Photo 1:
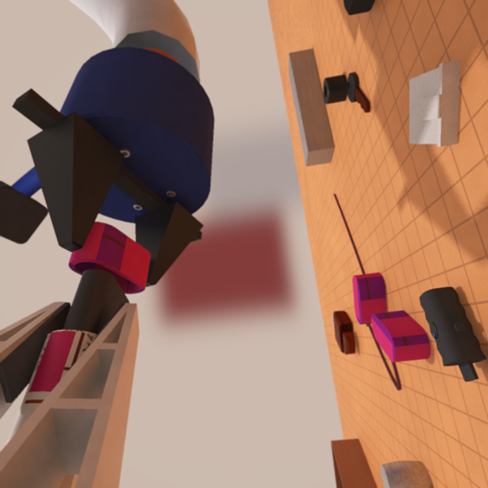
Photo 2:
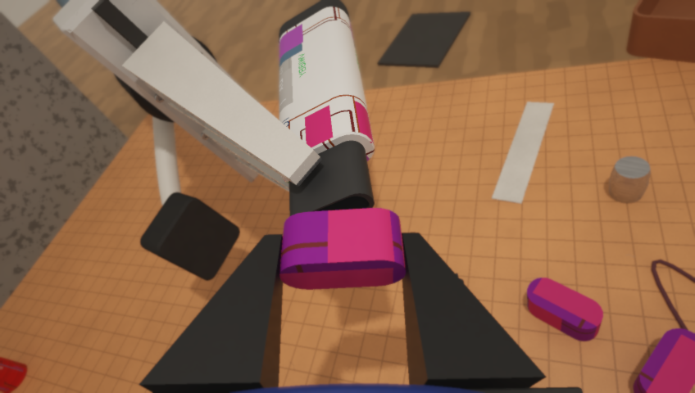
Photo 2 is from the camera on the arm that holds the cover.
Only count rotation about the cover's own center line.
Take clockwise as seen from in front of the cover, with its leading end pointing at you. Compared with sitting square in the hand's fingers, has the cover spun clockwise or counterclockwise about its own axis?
clockwise
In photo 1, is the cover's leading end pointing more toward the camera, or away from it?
toward
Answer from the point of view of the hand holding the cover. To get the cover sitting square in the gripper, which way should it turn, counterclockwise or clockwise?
clockwise
